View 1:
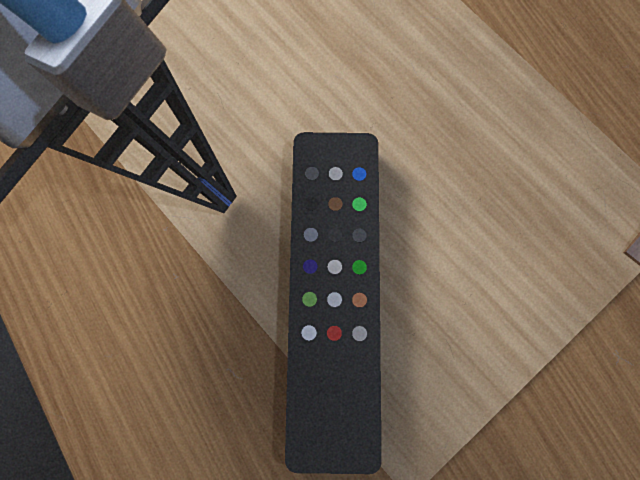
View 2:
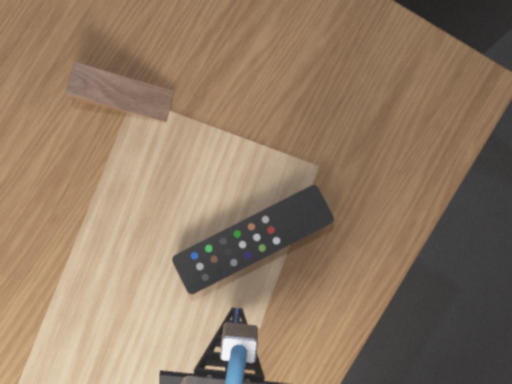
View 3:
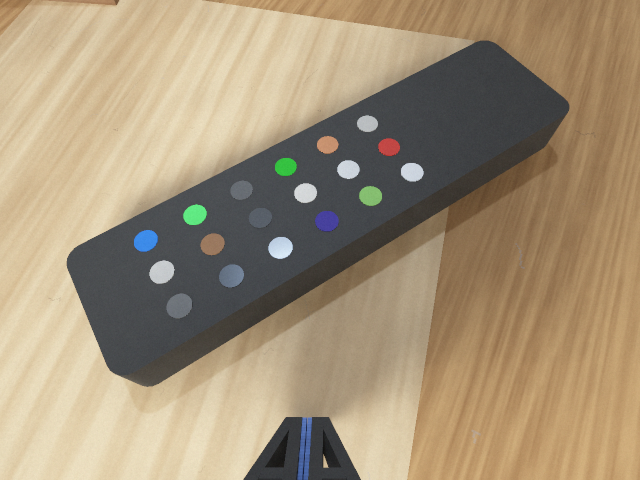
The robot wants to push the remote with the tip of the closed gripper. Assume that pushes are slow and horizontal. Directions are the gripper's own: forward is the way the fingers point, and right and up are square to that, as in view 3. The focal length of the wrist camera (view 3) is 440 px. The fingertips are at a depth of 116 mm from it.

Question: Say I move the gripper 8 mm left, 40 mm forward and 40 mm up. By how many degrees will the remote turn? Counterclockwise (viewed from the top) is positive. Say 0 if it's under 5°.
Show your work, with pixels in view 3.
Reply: The push goes from (307, 427) to (284, 237).
In view 3, it goes mostly up.
The center of mass is at (337, 191). Projected to the push's height, it's at (337, 196).
The push's line passes left of the center of mass.
Pushing up, left of the center of mass, turns it clockwise.
Answer: -14

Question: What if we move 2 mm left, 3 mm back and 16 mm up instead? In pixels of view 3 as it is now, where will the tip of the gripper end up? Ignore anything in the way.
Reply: (295, 384)

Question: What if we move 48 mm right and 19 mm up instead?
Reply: (498, 364)

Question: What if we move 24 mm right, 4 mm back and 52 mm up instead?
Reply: (411, 242)

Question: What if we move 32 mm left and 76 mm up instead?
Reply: (150, 135)

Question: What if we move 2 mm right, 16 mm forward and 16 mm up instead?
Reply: (315, 341)
